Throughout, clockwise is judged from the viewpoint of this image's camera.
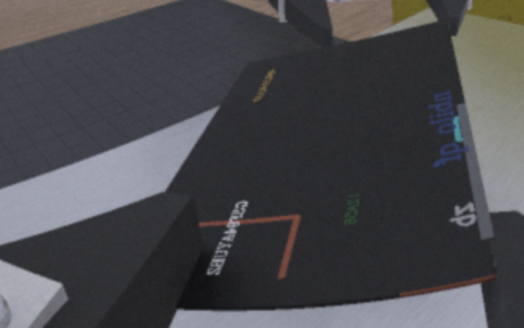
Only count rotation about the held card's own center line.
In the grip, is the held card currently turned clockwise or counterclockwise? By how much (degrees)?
Counterclockwise, 15°
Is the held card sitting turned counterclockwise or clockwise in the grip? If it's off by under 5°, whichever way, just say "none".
Counterclockwise
